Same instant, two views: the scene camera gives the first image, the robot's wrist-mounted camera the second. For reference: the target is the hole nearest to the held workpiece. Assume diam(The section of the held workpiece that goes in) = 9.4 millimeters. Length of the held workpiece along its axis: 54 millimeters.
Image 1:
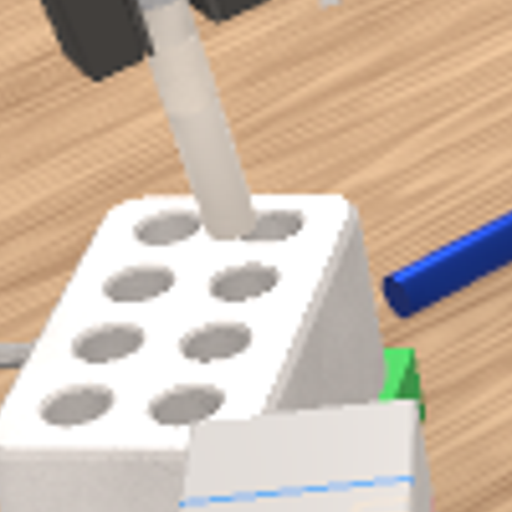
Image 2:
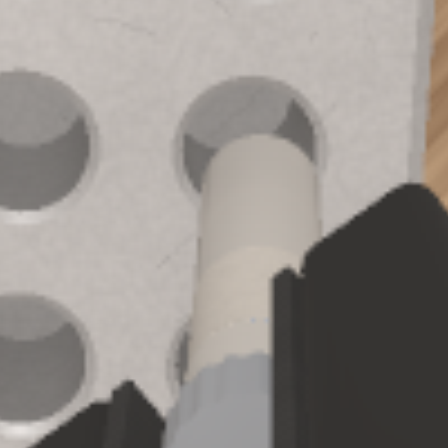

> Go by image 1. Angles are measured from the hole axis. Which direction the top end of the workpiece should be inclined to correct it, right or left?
It should be inclined to the right.
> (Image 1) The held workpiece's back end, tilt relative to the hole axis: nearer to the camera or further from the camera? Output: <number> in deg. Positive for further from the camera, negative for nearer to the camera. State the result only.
-2
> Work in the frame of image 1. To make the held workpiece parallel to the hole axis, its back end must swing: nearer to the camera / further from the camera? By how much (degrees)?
further, 2°
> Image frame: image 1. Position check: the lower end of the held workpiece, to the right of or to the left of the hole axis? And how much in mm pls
0.0 mm
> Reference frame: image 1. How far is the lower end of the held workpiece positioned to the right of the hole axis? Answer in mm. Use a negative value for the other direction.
0.0
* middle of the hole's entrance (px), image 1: [243, 281]
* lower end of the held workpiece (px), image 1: [232, 227]
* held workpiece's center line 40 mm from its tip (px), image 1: [168, 32]
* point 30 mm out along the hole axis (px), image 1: [213, 132]
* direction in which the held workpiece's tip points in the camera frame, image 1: [0.22, 0.79, 0.58]
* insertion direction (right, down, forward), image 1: [0.13, 0.83, 0.54]
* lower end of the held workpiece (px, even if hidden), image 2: [260, 187]
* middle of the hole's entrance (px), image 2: [250, 153]
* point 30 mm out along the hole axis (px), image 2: [282, 255]
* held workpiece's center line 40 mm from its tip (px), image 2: [259, 388]
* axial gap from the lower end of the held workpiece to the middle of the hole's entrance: 11.0 mm
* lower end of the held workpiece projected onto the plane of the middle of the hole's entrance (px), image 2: [250, 153]
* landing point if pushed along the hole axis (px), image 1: [243, 281]
